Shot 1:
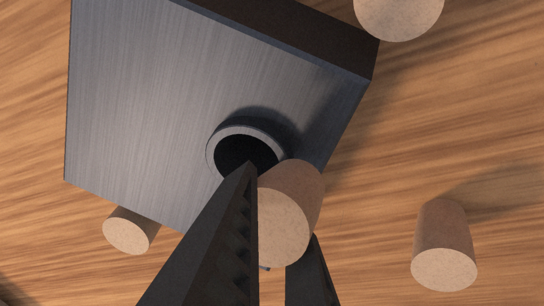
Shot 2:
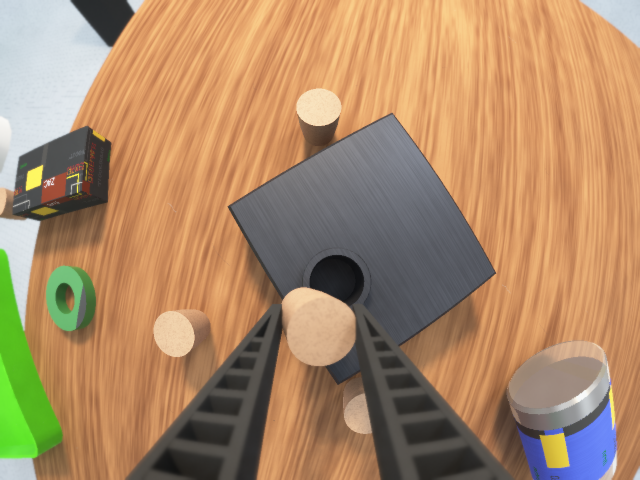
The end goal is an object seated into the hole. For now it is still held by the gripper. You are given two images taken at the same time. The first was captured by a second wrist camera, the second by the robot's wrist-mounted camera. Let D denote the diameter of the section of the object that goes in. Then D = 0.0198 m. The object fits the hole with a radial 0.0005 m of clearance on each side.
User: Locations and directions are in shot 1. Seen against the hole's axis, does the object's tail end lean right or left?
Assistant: Left

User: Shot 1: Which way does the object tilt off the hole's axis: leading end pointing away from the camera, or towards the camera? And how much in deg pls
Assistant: Away, 15 deg

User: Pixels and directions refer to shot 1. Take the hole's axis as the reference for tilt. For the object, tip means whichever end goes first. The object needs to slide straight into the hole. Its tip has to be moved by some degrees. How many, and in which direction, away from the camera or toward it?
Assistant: 15 degrees, toward the camera.
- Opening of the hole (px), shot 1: (246, 163)
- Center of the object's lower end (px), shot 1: (296, 186)
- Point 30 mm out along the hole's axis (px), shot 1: (209, 233)
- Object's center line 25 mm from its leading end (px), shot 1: (269, 224)
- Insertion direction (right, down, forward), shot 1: [0.26, -0.56, 0.78]
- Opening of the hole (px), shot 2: (337, 282)
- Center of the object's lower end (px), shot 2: (303, 309)
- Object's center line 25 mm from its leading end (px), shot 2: (320, 330)
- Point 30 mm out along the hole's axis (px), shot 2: (343, 284)
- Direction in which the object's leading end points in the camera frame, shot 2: [-0.26, -0.03, 0.96]
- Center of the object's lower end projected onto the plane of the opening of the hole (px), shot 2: (303, 309)
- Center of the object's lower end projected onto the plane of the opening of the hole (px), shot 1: (298, 180)

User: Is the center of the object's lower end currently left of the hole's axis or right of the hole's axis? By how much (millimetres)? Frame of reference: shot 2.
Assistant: Left, 12.7 mm

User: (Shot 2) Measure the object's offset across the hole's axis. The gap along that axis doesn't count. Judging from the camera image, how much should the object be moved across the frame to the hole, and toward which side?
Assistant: 12.7 mm toward the right
